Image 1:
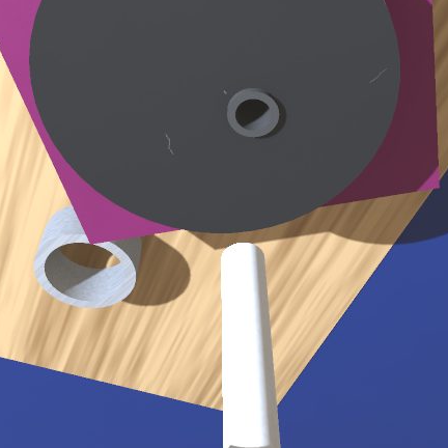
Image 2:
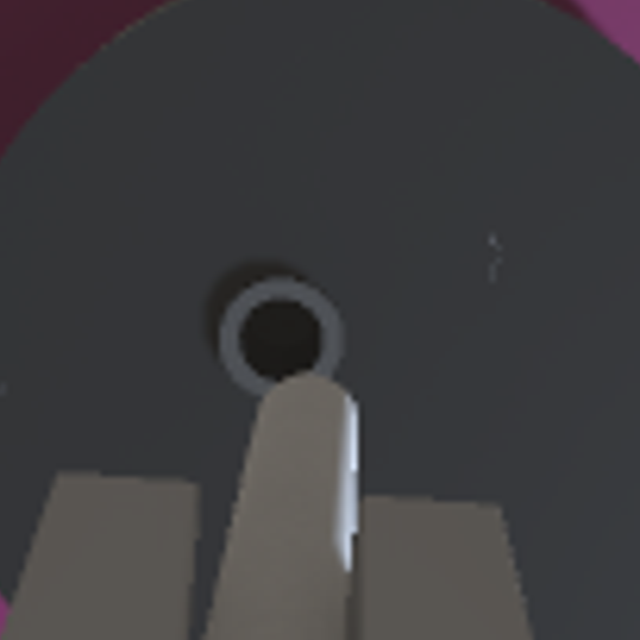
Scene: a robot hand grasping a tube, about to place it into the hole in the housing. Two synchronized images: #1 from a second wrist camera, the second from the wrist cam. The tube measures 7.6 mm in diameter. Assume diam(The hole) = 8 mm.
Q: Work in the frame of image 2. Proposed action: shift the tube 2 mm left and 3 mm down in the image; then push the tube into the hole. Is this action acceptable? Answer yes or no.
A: No. Tilt the tube's tail end 2 degrees right, pivoting on its leading end. Then make that move, and slide it straight in.
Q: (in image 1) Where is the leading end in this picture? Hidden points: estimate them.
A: [243, 259]
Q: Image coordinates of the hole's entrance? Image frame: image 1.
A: [253, 114]
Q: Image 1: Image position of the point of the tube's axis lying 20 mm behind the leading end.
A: [247, 347]
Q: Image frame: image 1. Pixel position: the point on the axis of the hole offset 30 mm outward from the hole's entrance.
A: [254, 196]
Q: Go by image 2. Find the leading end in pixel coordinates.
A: [307, 423]
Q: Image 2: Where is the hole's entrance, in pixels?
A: [281, 340]
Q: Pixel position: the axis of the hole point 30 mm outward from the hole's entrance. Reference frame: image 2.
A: [278, 413]
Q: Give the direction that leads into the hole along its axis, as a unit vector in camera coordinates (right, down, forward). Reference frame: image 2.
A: [-0.01, -0.20, 0.98]
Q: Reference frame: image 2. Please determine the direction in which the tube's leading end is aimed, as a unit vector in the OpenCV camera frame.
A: [0.02, -0.20, 0.98]
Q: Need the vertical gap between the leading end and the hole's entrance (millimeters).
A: 44
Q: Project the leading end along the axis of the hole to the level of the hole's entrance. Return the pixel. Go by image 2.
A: [306, 312]
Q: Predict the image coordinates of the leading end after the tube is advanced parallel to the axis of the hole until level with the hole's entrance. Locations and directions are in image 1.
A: [243, 125]
